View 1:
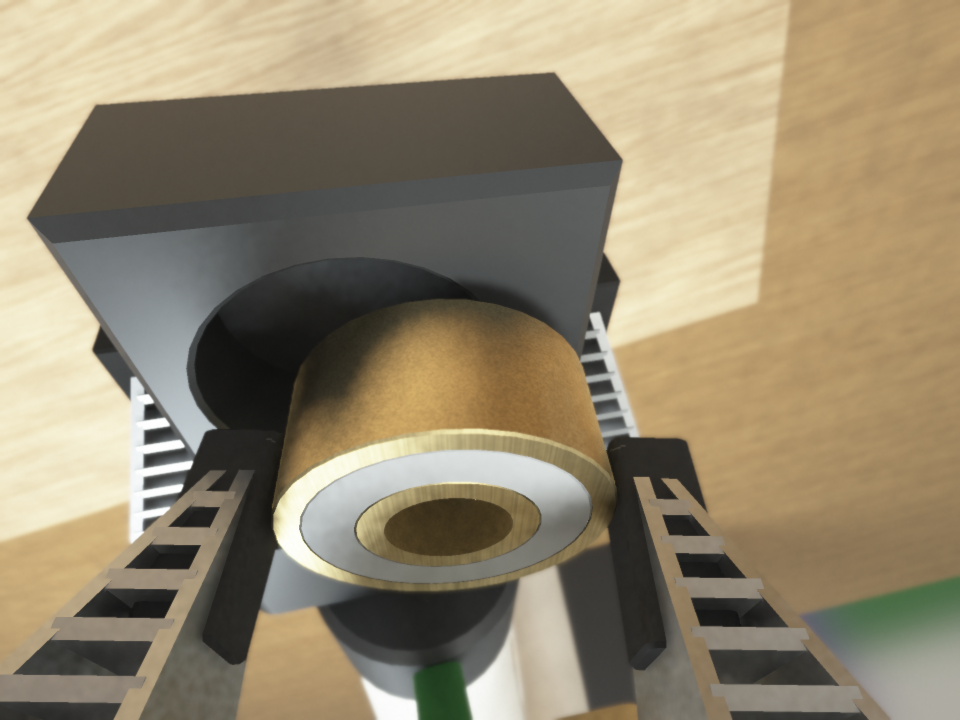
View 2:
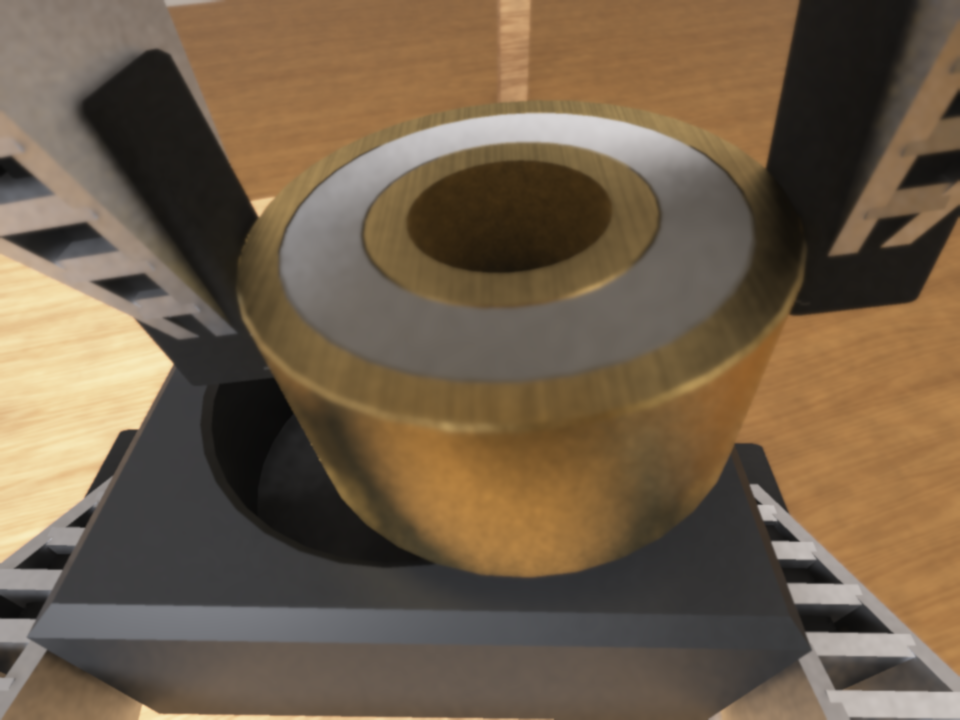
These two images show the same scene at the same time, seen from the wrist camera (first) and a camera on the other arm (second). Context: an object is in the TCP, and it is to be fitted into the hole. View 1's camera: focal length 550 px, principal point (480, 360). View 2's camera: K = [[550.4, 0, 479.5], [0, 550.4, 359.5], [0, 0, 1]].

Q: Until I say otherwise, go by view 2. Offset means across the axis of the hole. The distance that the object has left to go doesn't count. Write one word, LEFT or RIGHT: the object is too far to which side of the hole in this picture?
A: RIGHT
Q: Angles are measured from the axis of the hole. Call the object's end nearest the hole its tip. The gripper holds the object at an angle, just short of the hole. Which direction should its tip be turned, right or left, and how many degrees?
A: Left, 7 degrees
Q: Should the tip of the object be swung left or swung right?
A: It should be swung left.
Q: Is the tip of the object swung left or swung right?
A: It's swung right.
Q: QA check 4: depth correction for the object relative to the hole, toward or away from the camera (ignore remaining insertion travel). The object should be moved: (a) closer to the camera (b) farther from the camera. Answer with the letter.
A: b
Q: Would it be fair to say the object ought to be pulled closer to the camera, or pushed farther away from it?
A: pushed
